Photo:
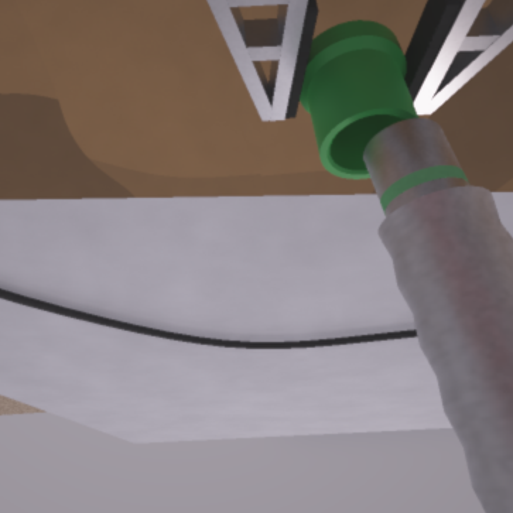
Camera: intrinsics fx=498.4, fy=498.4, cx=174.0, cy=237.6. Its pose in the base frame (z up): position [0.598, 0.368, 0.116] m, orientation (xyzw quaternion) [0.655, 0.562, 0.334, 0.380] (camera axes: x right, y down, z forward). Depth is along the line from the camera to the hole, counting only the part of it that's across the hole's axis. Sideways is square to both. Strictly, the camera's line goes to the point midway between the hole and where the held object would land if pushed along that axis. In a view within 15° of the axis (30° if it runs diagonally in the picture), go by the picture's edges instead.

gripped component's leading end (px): (400, 142)
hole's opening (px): (370, 146)
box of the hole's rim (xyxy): [330, 116, 411, 172]
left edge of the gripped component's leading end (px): (364, 157)
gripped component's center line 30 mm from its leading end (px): (475, 312)
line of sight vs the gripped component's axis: 58°
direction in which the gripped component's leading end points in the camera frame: [-0.12, -0.87, 0.48]
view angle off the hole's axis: 49°
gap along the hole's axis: 0.27 cm
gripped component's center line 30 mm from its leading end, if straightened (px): (457, 304)
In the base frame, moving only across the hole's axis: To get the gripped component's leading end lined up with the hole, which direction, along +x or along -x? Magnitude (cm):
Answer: +x, 0.30 cm
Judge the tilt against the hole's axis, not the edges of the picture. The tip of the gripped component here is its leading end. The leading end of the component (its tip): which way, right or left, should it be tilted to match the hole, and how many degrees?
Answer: Right, 4°
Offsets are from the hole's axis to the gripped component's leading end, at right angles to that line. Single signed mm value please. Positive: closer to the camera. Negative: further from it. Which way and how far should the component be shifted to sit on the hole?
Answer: -1.4
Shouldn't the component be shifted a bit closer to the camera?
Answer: No
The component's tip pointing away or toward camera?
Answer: toward
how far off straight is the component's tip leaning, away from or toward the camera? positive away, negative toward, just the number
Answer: -8°
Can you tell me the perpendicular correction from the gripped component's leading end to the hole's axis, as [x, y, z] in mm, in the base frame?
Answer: [3.0, -3.8, 0.3]
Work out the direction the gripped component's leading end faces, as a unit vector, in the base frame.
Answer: [-0.02, -0.11, -0.99]
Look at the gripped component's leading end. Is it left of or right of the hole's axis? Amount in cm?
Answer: right, 0.46 cm
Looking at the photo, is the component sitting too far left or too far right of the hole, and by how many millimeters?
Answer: Too far right, 4.6 mm
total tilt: 9°
